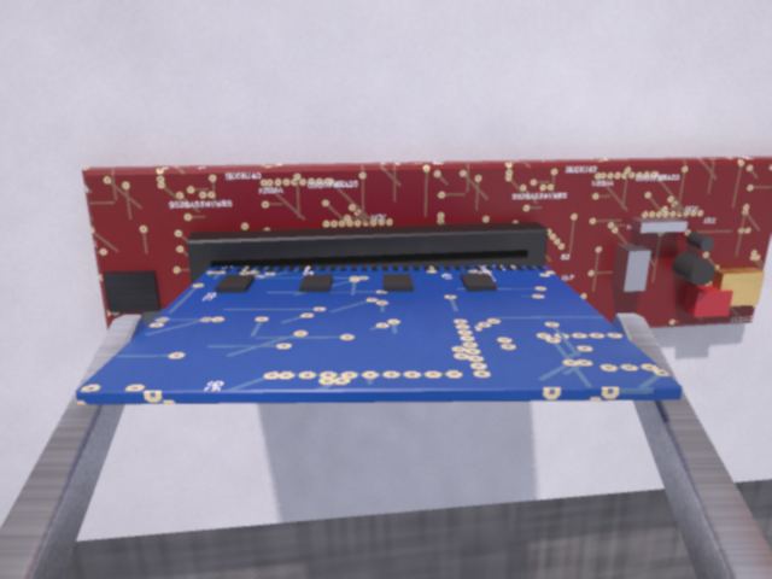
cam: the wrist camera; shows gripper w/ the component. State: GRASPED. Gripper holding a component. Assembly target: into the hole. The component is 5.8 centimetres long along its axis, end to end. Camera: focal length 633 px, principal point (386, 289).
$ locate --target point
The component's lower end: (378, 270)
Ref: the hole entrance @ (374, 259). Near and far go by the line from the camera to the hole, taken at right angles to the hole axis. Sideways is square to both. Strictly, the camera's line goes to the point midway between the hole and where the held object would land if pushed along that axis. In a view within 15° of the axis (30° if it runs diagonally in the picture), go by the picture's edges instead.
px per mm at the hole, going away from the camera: 4.6
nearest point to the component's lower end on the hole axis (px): (378, 270)
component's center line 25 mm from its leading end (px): (379, 307)
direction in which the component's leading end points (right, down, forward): [-0.01, -0.27, 0.96]
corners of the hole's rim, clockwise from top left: (214, 260), (524, 249), (523, 258), (215, 269)

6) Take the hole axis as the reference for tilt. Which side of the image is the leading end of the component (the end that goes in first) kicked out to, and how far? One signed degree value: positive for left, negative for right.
-5°

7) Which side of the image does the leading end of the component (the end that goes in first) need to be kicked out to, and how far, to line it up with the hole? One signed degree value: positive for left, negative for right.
5°
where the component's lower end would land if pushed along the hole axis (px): (374, 259)

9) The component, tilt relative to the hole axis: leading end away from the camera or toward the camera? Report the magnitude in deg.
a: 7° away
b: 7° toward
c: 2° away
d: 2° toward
a

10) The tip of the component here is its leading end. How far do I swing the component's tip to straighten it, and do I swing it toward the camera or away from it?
7°, toward the camera

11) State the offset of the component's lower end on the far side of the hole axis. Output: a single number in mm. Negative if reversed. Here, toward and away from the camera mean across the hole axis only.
0.1

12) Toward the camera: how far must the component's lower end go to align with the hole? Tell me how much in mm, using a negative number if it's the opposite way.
0.1
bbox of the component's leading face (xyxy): [216, 265, 539, 275]
